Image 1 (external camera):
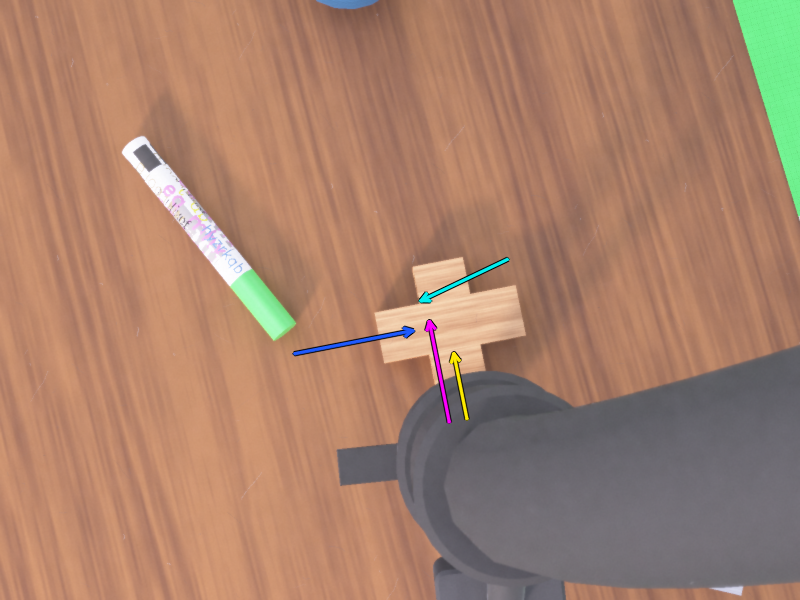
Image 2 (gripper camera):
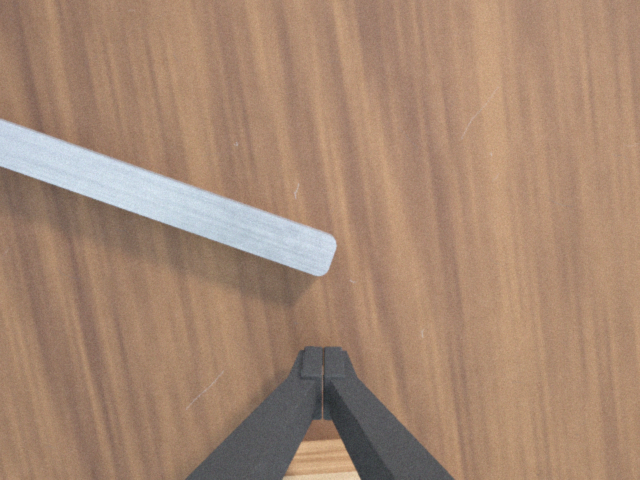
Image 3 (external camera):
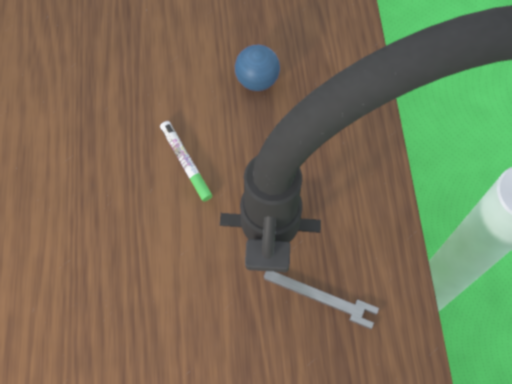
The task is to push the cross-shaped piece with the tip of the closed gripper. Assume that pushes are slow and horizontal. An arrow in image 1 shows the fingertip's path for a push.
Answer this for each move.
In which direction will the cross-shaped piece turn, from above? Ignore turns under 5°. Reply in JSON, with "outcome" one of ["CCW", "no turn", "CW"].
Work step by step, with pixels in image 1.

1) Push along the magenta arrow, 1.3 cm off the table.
Center of mass: (449, 324)
Path: (449, 421) to (429, 321)
Looking along the push, its line passes 1.1 cm left of the center of mass.
Pushing on the left turns it clockwise.
Answer: {"outcome": "CW"}
